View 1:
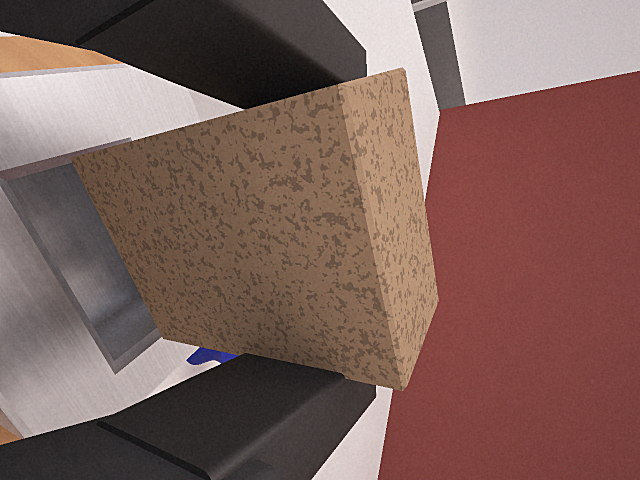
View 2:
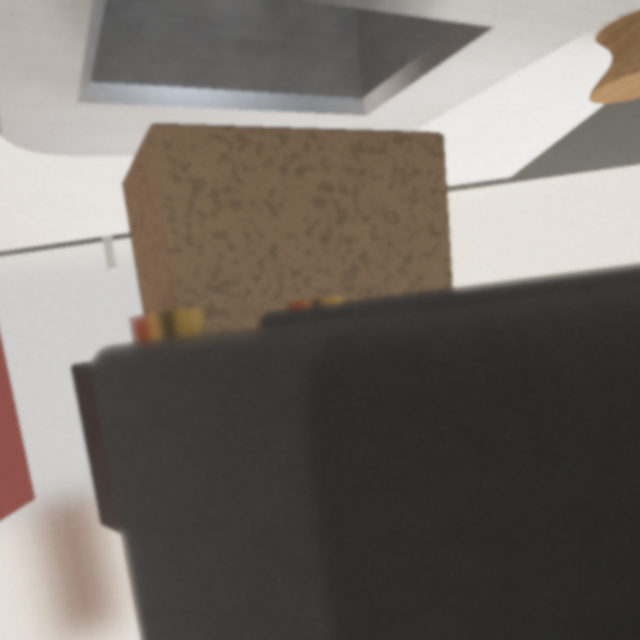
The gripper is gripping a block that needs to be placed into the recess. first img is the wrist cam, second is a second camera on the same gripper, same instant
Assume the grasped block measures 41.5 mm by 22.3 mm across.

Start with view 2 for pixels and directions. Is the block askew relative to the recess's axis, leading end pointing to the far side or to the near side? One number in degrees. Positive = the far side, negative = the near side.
0

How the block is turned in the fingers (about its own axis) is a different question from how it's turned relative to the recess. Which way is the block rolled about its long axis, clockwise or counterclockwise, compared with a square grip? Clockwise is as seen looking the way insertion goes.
Counterclockwise

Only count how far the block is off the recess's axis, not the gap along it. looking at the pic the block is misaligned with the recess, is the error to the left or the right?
to the left

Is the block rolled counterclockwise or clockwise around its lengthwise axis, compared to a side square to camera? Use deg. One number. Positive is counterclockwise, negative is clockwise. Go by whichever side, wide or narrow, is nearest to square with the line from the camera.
-26

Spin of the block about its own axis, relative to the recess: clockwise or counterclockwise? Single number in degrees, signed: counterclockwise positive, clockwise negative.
0

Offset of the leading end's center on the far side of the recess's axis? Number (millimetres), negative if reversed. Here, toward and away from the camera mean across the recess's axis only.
6.0

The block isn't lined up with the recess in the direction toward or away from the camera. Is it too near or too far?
Too far

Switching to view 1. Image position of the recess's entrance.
(123, 253)

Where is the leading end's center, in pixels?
(163, 234)

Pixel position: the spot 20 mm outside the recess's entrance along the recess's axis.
(179, 254)

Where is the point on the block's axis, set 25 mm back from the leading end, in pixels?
(245, 231)

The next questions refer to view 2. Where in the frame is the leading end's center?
(277, 155)

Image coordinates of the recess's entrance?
(274, 67)

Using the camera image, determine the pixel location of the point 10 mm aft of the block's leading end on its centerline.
(285, 227)

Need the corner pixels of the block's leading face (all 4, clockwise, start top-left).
(152, 122), (438, 131), (356, 175), (125, 177)

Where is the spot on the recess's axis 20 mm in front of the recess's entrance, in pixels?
(291, 227)

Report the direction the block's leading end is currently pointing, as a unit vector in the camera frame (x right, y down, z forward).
[-0.12, -0.98, -0.18]

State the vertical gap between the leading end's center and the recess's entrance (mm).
9.0

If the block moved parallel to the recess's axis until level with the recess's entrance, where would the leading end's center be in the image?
(270, 87)

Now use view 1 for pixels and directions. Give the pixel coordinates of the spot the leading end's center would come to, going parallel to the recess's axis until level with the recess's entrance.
(140, 235)
